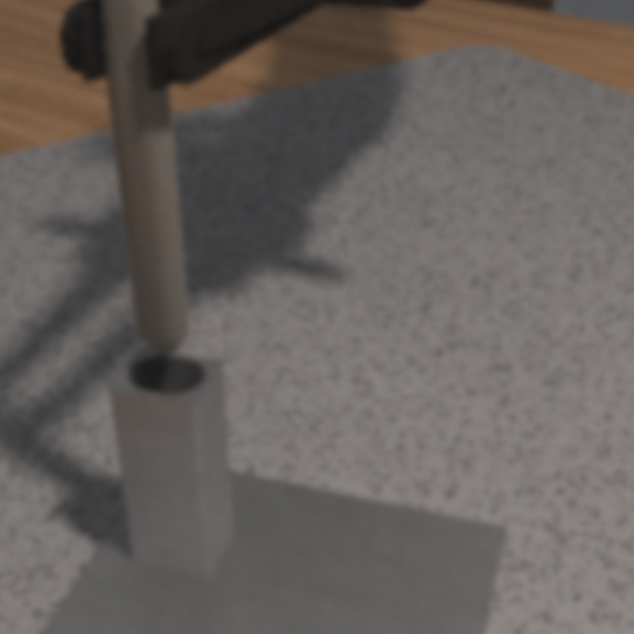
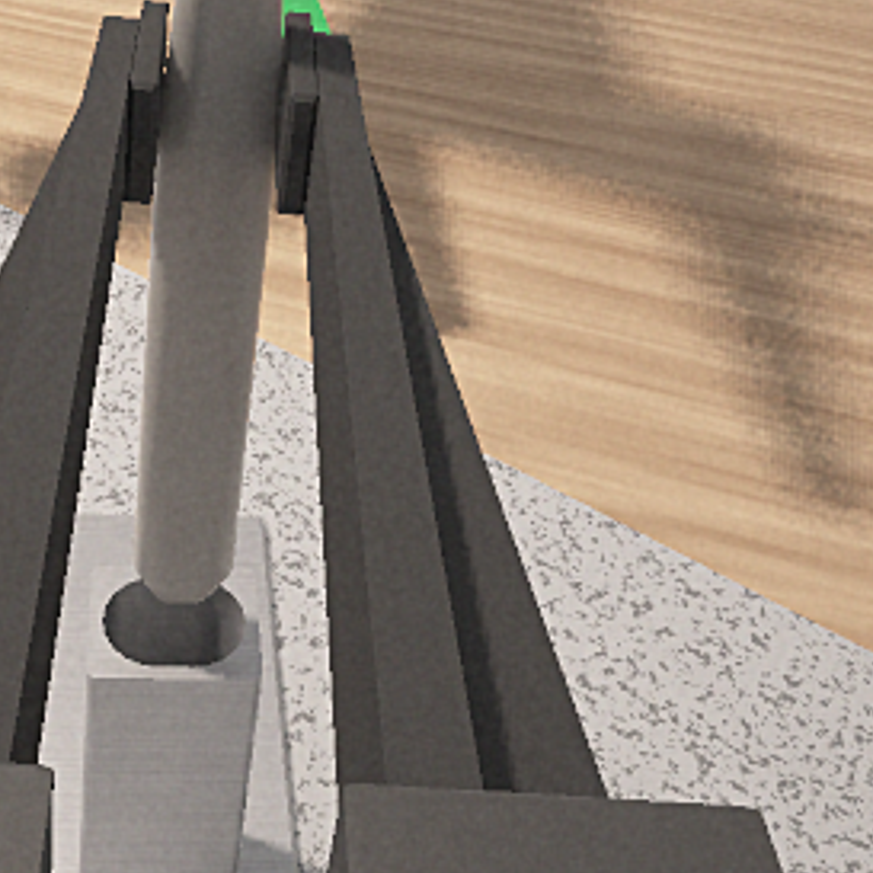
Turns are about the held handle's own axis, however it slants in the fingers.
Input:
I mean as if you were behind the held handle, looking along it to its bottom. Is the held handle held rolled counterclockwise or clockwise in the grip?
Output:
counterclockwise

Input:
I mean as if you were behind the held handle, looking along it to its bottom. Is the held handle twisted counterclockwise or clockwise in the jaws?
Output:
counterclockwise

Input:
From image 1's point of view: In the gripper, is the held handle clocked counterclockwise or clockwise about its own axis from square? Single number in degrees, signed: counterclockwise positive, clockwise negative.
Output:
3
